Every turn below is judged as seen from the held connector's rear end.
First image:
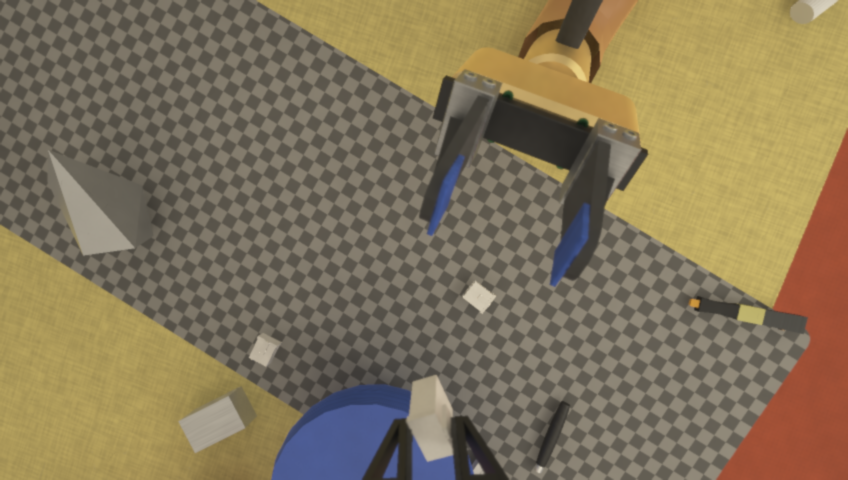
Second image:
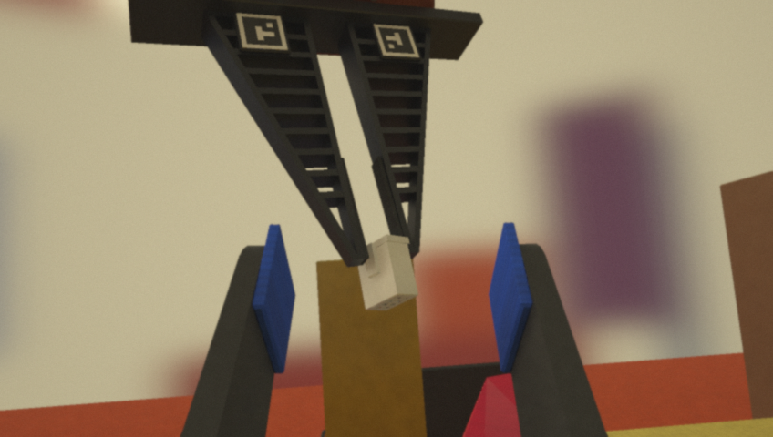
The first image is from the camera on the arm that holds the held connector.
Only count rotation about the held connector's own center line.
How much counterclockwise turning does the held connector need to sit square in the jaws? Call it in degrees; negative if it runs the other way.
-20
